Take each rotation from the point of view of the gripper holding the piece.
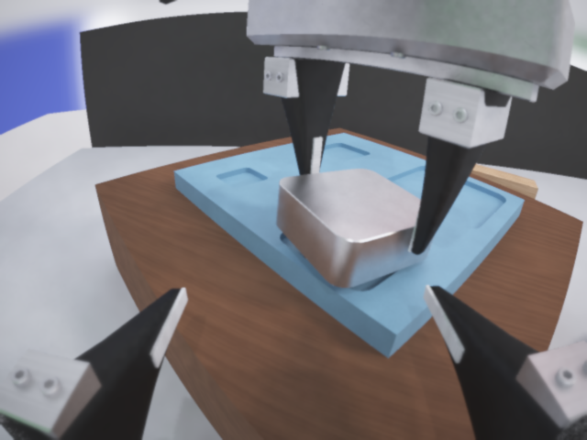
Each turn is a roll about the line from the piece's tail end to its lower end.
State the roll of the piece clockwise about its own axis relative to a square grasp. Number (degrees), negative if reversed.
11
